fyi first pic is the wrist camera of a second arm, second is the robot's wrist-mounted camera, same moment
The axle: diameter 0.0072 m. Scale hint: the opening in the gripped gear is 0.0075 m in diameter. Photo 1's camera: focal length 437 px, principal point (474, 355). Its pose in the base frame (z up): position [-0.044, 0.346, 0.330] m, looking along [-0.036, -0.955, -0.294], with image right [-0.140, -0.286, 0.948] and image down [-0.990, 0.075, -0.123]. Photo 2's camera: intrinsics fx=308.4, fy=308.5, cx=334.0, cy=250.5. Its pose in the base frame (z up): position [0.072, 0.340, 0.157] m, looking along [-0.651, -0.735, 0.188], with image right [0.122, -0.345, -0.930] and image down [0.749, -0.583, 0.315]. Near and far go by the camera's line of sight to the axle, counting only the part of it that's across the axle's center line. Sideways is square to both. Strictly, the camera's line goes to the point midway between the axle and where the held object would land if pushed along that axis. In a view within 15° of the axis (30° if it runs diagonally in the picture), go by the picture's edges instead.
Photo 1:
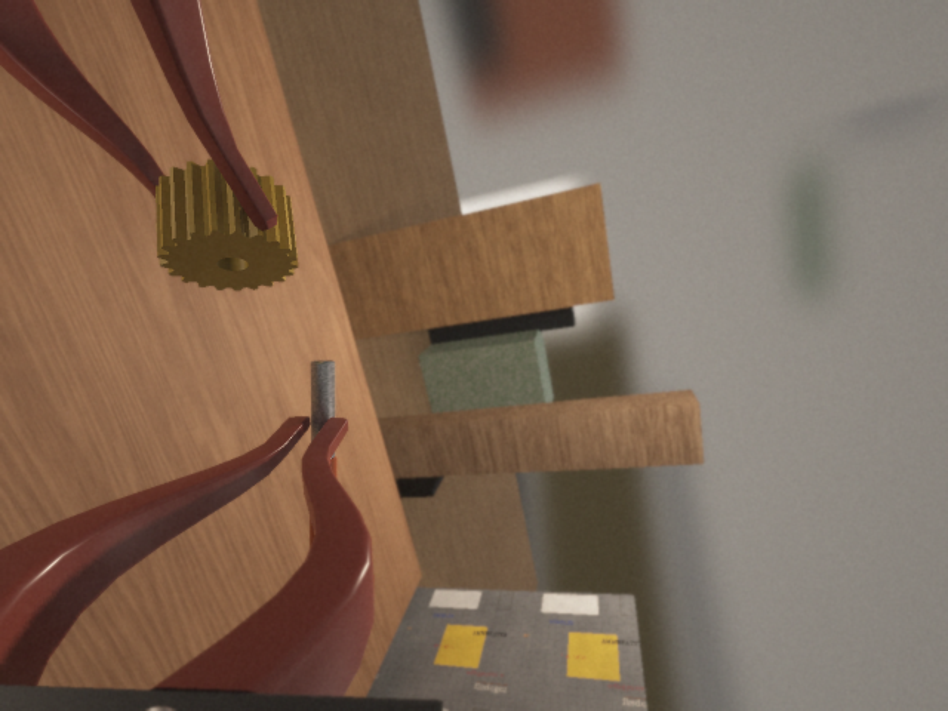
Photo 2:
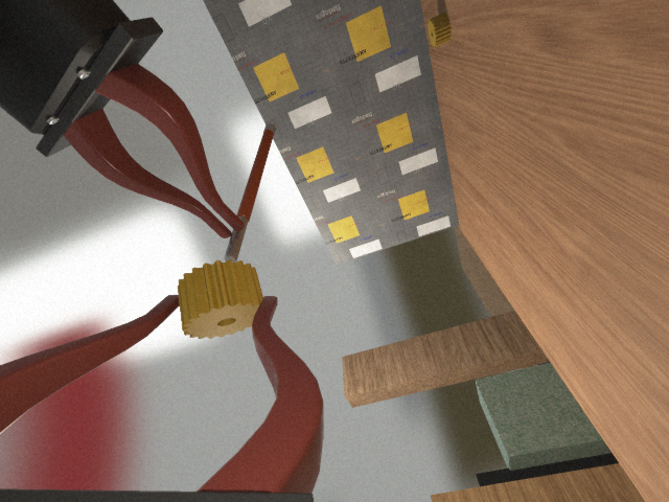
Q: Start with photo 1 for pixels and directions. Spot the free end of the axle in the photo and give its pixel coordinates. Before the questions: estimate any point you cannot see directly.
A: (322, 360)

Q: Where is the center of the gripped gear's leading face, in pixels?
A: (232, 264)

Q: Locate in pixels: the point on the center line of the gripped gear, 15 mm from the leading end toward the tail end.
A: (229, 216)

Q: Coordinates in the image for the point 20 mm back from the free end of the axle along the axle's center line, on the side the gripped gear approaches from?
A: (322, 295)

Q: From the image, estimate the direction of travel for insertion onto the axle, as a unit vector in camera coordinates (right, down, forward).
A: [-0.03, 1.00, 0.09]

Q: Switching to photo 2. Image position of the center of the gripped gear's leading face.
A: (218, 280)

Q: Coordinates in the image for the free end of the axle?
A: (230, 260)

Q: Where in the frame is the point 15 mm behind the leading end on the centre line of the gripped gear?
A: (224, 310)

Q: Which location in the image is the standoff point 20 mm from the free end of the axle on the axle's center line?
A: (220, 291)

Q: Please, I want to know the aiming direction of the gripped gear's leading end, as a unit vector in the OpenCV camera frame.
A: [-0.34, -0.82, 0.47]

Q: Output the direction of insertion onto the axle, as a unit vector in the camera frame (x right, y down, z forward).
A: [0.04, -0.79, 0.61]

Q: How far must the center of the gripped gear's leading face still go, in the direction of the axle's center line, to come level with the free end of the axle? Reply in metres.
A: 0.0273 m

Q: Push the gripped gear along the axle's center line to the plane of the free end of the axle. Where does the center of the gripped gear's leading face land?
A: (233, 234)

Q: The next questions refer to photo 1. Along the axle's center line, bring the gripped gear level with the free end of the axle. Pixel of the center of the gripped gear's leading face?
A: (234, 363)

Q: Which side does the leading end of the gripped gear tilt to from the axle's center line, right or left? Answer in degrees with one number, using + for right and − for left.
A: 4

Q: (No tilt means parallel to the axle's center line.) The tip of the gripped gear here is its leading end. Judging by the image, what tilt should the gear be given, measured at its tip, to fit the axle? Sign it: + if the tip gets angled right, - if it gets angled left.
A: -4°

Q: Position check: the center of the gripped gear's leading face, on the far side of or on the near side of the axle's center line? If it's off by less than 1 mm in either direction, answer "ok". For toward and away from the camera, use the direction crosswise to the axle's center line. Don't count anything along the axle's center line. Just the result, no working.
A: Near side

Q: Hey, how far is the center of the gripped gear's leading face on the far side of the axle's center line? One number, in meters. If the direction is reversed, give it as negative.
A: -0.0043

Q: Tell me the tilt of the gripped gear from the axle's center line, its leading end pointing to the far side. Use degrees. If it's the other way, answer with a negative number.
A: -23

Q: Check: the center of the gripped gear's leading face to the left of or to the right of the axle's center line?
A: Left

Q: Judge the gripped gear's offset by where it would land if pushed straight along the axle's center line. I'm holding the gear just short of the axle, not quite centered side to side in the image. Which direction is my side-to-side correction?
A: Rightward.
